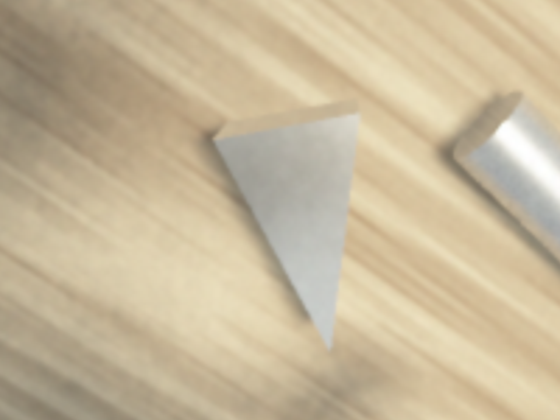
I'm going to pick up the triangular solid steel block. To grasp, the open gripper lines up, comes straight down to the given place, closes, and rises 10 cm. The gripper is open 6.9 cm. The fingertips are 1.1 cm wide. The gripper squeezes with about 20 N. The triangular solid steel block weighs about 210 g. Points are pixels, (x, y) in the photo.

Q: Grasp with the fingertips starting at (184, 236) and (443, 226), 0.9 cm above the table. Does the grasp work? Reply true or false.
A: true
